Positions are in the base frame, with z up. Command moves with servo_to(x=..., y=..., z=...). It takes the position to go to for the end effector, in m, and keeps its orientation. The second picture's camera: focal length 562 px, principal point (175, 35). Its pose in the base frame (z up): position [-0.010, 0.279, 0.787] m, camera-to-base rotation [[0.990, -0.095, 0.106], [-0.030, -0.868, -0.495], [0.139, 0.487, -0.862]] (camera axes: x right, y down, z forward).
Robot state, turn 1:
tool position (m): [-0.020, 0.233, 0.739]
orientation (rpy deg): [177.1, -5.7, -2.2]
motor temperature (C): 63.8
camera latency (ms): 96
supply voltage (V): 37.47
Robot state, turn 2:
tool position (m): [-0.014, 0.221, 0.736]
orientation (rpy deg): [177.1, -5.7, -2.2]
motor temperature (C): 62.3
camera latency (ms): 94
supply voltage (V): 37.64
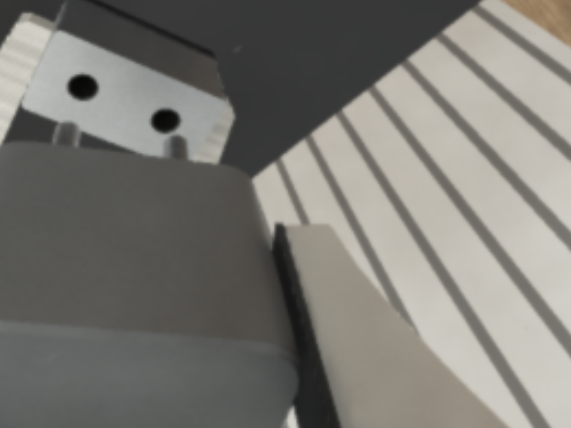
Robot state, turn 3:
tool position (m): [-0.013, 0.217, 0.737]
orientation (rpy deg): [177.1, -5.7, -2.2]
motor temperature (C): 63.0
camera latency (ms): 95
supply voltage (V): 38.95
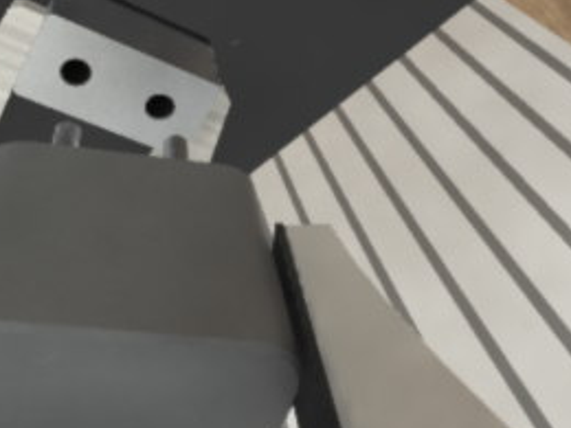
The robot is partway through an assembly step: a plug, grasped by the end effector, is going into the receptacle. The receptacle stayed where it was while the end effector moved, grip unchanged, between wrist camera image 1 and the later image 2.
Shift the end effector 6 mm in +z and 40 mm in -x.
servo_to(x=-0.053, y=0.217, z=0.743)
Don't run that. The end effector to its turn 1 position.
servo_to(x=-0.020, y=0.233, z=0.739)
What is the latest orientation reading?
[177.1, -5.7, -2.2]
